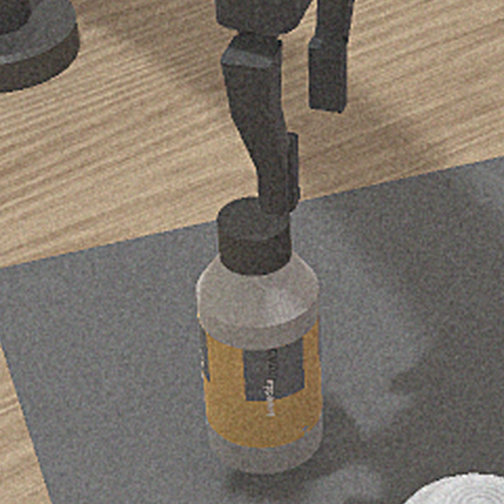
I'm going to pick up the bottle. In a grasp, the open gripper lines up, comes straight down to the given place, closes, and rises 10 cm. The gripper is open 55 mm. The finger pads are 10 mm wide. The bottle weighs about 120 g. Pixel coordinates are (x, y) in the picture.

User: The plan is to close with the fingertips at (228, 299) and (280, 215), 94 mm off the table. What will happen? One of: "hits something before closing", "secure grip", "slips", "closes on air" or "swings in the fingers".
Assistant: secure grip
